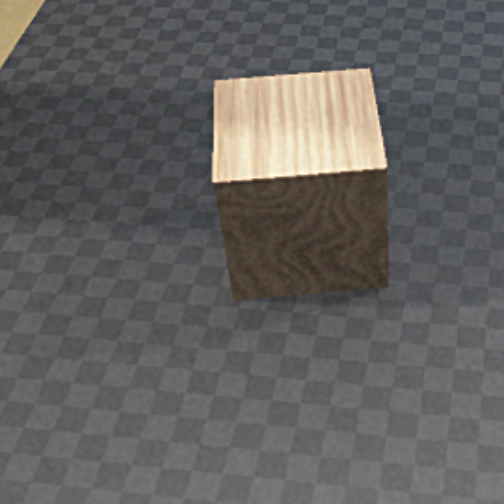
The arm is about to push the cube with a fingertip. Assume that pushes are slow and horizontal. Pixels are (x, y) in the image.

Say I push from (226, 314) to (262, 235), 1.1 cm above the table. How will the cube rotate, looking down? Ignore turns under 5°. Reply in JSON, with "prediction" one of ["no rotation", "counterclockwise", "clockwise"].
{"prediction": "clockwise"}
